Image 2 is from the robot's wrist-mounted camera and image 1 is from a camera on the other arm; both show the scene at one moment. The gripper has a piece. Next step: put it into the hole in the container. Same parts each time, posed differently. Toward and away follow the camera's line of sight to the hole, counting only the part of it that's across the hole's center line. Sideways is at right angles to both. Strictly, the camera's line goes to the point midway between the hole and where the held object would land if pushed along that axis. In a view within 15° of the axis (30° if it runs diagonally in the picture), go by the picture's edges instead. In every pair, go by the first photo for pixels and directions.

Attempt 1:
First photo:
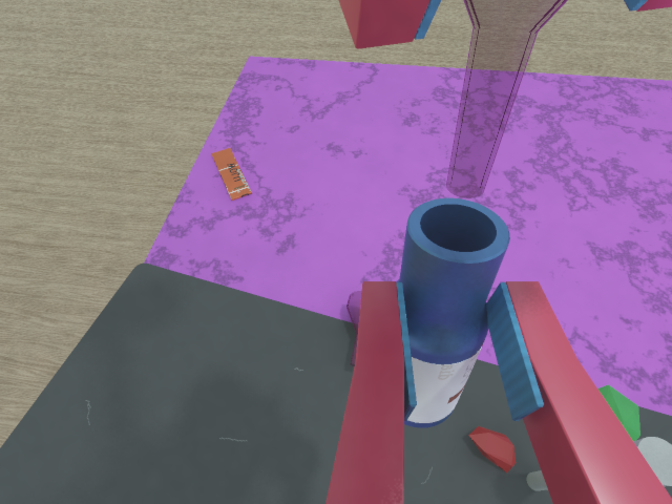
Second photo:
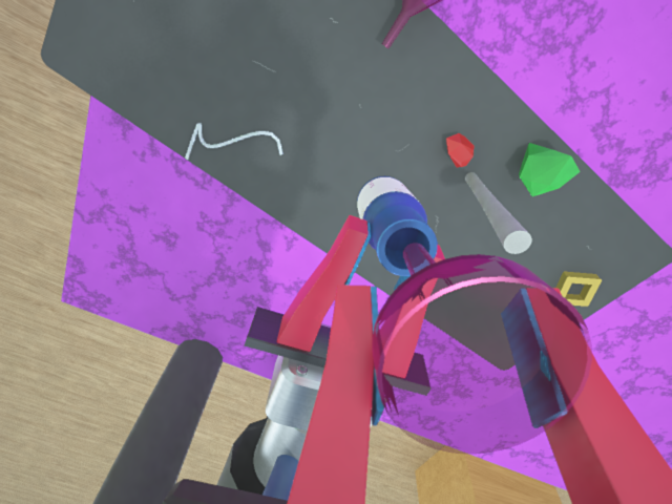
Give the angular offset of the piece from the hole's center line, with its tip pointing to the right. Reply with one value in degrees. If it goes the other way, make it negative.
0
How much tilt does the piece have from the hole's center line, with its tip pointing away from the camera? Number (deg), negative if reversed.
0
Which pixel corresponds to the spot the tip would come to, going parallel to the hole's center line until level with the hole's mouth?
(456, 221)
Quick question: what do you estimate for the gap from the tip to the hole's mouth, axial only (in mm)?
8.6 mm

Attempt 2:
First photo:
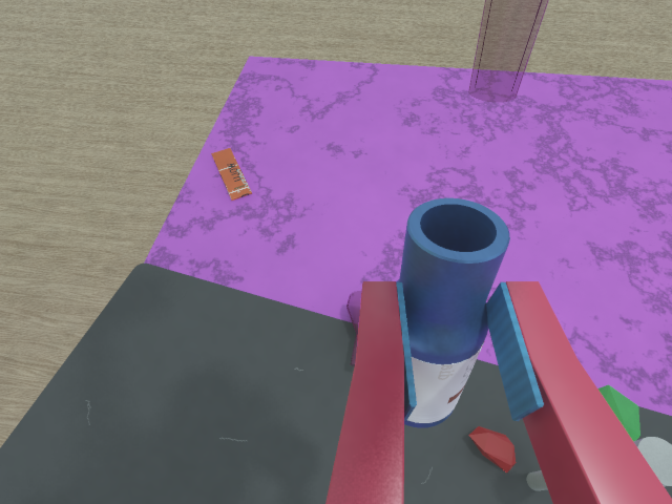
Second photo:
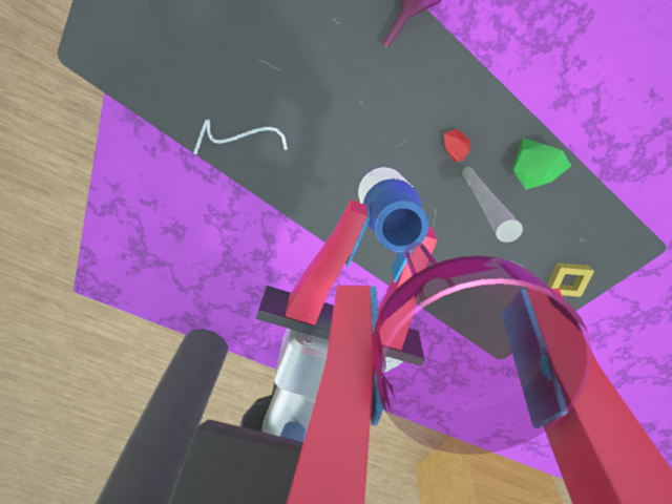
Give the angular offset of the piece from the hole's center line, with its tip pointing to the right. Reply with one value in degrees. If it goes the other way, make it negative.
0
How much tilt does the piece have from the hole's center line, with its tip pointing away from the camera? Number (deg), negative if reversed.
0
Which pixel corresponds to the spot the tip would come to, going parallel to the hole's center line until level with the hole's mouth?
(457, 226)
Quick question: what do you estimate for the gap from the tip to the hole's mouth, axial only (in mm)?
27.6 mm

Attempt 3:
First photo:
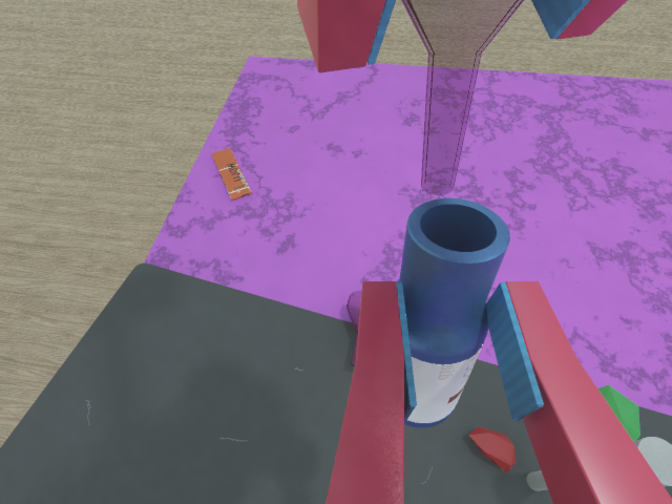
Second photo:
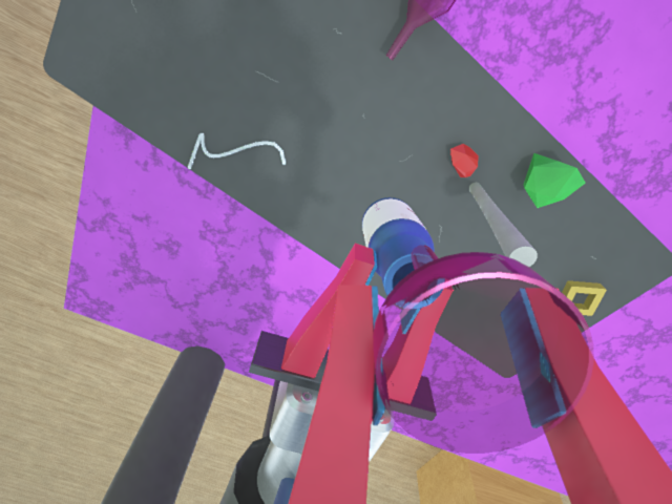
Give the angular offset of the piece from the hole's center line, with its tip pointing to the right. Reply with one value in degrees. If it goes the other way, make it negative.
3
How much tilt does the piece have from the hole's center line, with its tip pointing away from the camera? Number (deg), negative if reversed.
0
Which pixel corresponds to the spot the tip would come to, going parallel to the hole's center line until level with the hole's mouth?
(435, 196)
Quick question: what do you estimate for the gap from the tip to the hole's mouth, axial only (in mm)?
2.9 mm

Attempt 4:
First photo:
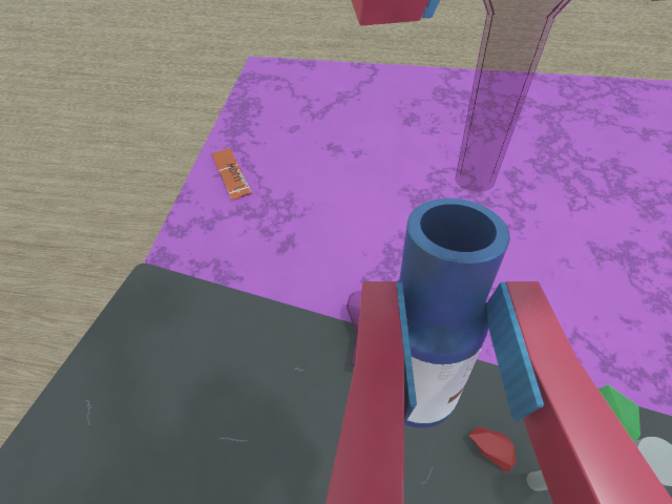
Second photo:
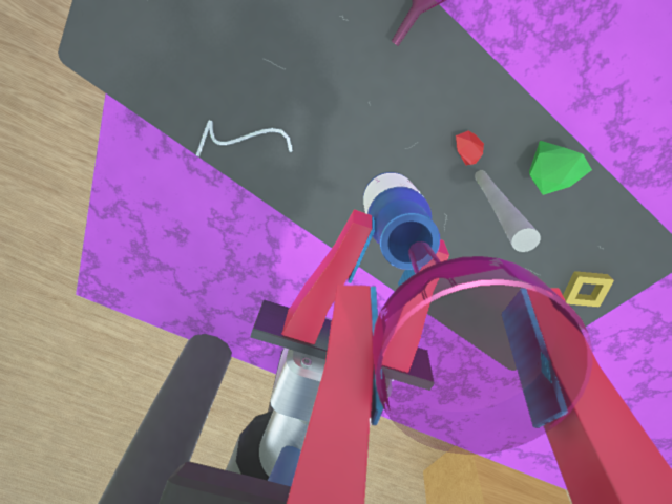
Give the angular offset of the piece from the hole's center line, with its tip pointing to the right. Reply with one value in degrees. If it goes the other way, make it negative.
0
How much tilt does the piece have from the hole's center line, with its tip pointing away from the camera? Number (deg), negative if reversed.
0
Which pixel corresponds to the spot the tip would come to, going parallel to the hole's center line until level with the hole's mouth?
(462, 223)
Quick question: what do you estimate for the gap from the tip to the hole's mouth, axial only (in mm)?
10.6 mm

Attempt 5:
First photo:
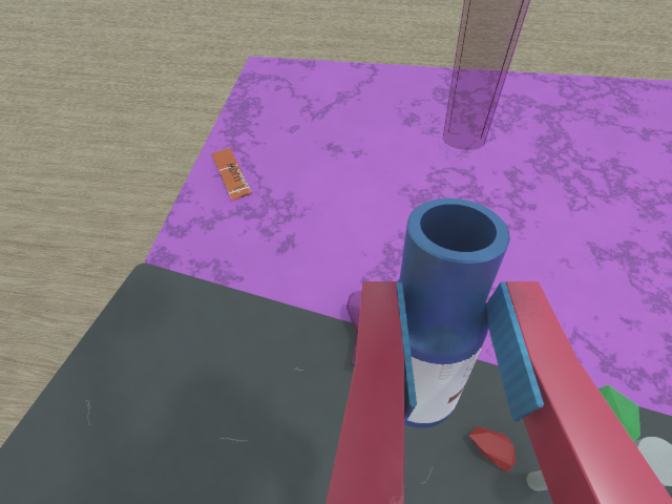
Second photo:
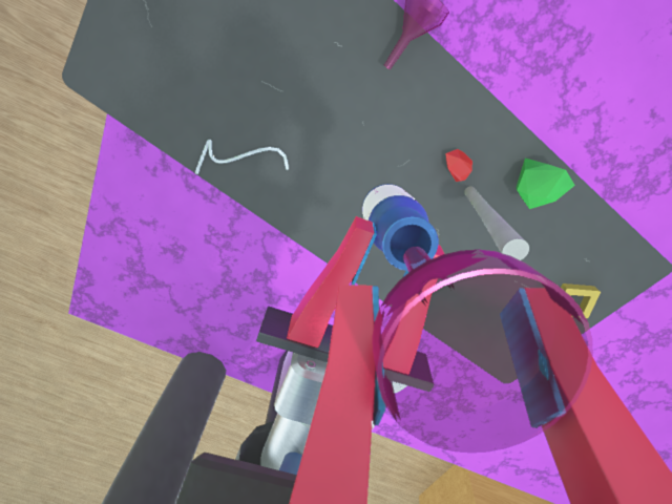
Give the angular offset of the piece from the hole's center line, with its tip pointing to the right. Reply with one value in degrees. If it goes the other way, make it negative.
0
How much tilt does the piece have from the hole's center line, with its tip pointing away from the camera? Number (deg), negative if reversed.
0
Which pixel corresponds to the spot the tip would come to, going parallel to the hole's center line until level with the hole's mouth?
(444, 224)
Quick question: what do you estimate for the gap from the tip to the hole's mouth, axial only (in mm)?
19.4 mm

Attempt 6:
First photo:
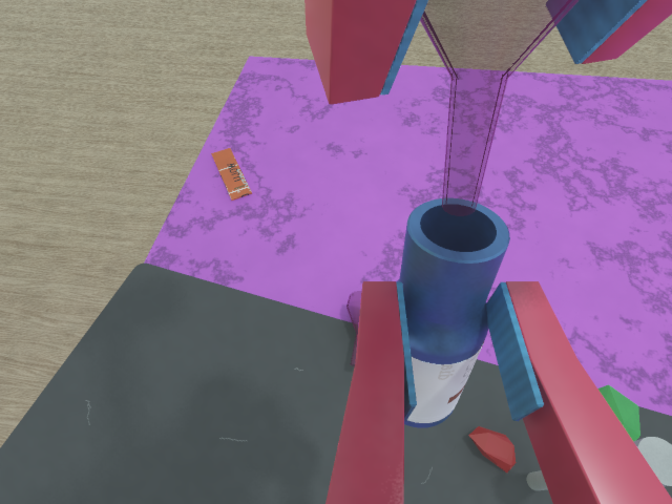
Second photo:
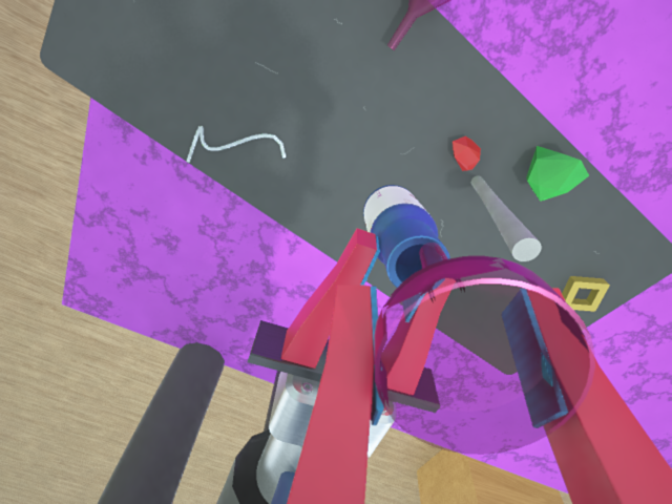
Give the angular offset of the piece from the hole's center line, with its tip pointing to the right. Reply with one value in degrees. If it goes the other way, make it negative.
4
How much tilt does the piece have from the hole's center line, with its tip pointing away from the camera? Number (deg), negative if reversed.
3
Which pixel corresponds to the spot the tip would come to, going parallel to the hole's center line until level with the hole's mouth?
(457, 208)
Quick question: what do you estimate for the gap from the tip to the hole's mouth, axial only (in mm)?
0.9 mm
